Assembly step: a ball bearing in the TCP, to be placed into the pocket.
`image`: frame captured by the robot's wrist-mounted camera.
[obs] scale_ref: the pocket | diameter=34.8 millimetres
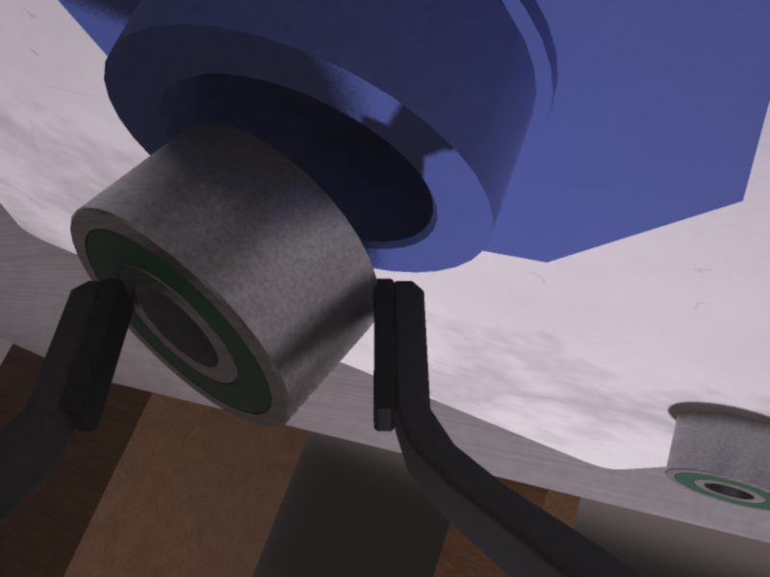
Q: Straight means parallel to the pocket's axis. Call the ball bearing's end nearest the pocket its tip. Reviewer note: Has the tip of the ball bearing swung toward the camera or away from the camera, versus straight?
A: The tip has swung 9° away from the camera.
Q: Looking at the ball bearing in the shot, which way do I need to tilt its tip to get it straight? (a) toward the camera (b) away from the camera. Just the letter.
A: a
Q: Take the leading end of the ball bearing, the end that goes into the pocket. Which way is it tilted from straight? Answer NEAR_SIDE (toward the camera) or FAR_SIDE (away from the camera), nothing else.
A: FAR_SIDE
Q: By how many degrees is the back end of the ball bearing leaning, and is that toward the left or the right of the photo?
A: 20°, toward the left.
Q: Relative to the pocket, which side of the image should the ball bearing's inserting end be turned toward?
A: Left
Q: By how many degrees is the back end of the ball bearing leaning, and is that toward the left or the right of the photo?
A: 20°, toward the left.
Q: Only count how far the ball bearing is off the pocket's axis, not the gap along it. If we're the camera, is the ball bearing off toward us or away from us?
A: away from us
